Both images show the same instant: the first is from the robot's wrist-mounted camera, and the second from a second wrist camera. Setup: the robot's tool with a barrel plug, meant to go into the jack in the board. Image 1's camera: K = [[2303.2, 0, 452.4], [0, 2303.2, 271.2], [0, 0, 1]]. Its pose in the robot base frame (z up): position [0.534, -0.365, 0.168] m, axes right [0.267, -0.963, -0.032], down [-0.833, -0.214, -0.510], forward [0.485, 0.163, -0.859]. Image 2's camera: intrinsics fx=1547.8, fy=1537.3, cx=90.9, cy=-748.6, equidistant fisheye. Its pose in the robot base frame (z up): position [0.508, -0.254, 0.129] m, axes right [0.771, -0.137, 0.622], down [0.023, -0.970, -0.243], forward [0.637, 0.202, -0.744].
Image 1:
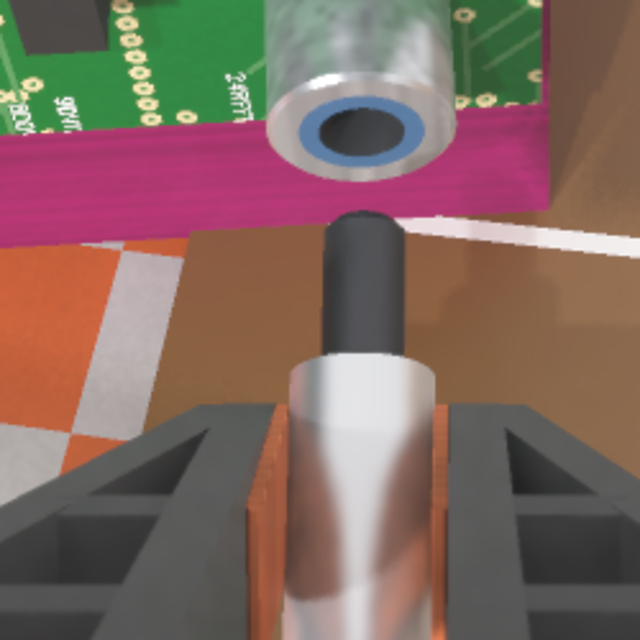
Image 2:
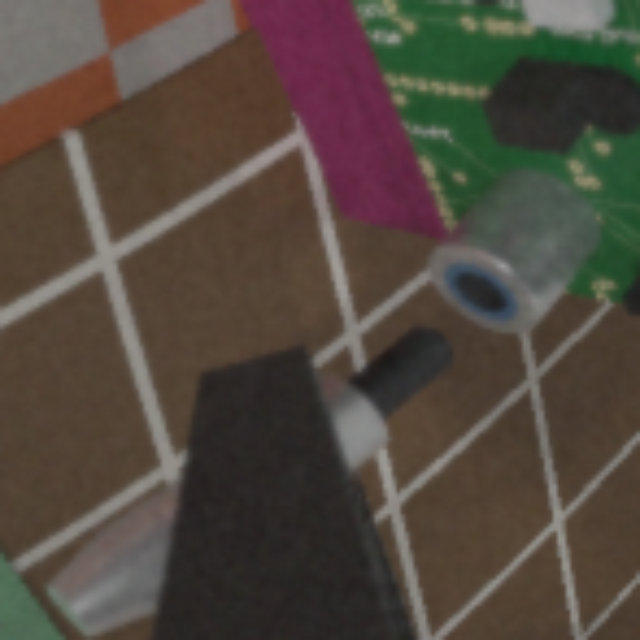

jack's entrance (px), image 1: [361, 132]
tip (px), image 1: [365, 221]
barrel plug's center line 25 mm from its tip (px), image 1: [359, 588]
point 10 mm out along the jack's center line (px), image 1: [365, 257]
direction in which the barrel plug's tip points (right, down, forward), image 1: [0.00, -0.93, 0.37]
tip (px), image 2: [437, 341]
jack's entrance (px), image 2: [480, 292]
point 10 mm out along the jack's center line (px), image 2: [420, 361]
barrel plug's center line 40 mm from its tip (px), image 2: [97, 592]
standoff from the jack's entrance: 7.2 mm
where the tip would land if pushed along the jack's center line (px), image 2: [480, 292]
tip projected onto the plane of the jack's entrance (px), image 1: [361, 132]
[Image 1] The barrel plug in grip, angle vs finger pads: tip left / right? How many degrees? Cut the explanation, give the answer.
0°
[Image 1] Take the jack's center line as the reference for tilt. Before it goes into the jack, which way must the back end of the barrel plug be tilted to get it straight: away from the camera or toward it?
The back end must be tilted 9° toward the camera.
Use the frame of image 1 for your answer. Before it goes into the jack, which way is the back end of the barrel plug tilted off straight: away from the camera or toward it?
The back end is tilted 9° away from the camera.
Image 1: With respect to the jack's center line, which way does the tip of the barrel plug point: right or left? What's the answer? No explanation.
right
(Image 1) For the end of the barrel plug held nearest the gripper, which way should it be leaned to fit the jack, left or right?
right
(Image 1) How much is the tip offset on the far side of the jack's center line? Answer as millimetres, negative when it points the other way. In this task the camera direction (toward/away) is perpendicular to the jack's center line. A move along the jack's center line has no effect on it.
0.1
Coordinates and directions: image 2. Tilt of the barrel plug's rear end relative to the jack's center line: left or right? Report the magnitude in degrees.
left, 9°
